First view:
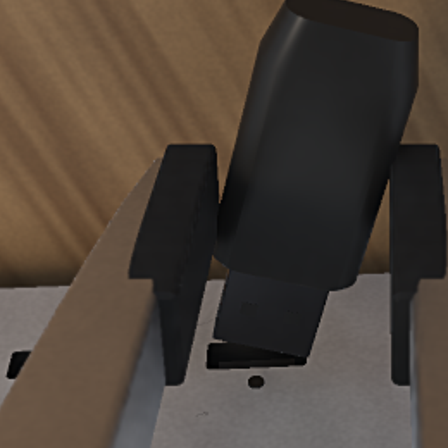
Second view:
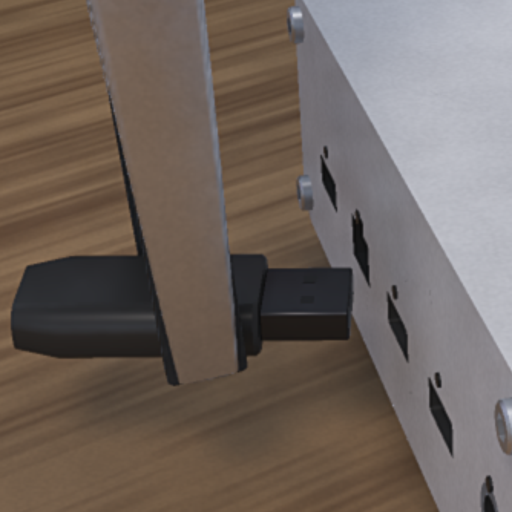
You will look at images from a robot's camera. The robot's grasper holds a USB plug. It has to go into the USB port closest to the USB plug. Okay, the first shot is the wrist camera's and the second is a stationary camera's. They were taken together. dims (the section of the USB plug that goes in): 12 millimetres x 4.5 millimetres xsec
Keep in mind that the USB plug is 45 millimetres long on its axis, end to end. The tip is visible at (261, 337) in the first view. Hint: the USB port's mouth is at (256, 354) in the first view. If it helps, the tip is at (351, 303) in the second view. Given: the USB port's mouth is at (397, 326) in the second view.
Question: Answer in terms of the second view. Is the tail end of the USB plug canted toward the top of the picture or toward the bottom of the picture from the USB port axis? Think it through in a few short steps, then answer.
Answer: Tip at (351, 303)
30 mm back along its center line: (131, 305)
If it were straight, that would be at (130, 333)
The difference has a component of 28.7 px toward the top of the picture
At about 7.43 px/mm, that's 28.7 / 7.43 = 3.9 mm
Its tail end leans asin(3.9 / 30) = 7° that way, so its tip points toward the bottom of the picture
So: Up

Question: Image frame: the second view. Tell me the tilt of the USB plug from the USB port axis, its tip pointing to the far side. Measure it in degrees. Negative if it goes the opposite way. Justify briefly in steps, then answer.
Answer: If it were straight, the USB plug would be seen about 81° from end-on
It's seen about 94° from end-on
Its tail end leans 94 - 81 = 13° to the far side, so its tip points to the near side
So: -13

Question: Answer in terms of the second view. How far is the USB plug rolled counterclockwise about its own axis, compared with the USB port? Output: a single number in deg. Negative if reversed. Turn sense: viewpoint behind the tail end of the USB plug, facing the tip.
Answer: -4

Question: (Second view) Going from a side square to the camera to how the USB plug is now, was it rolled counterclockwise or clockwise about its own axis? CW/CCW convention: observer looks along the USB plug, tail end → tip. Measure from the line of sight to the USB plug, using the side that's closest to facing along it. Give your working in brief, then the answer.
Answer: Across its tip, its midline runs from (350, 289) to (351, 317)
Square to the camera, that would run from (351, 286) to (351, 319)
So it's rolled about 32° clockwise
So: Clockwise

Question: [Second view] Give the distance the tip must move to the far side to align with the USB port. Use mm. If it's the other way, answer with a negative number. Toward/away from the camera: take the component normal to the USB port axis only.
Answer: +1.1

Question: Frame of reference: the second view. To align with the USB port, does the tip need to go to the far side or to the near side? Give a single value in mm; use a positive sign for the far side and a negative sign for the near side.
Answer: +1.1
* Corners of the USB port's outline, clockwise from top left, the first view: (207, 343), (305, 338), (306, 365), (205, 370)
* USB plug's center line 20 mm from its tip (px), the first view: (299, 206)
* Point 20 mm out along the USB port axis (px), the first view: (249, 225)
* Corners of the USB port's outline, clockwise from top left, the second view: (386, 289), (407, 331), (408, 365), (388, 322)
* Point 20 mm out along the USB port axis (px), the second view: (253, 347)
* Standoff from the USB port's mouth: 6.1 mm
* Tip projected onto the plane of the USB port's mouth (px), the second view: (395, 297)
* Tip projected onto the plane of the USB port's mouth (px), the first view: (263, 375)
